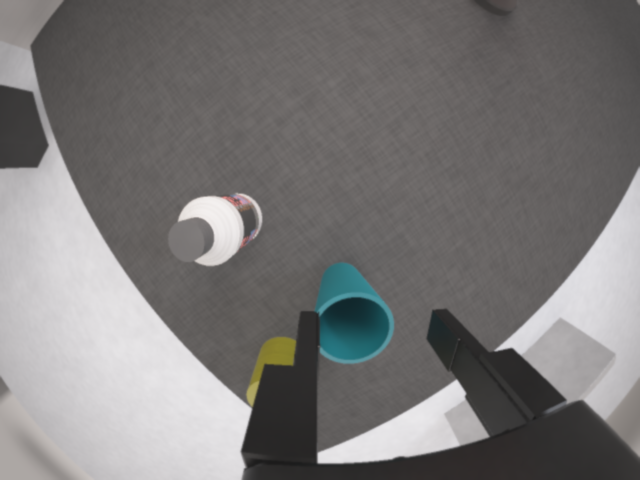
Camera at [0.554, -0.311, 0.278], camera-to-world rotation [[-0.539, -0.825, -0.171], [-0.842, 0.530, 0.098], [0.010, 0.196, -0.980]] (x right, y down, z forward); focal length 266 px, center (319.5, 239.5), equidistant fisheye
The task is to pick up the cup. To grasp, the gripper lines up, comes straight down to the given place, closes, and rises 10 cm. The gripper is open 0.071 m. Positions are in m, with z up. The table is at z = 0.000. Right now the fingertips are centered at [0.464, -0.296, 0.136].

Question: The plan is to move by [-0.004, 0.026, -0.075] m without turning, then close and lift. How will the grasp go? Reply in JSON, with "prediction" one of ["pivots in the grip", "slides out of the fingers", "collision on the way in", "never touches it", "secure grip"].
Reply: {"prediction": "collision on the way in"}

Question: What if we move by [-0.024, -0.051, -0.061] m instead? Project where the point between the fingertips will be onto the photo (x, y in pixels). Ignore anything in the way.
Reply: [425, 280]

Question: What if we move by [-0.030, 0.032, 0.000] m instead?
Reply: [355, 379]

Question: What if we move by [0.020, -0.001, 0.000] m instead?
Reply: [362, 302]

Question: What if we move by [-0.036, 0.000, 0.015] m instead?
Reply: [406, 377]
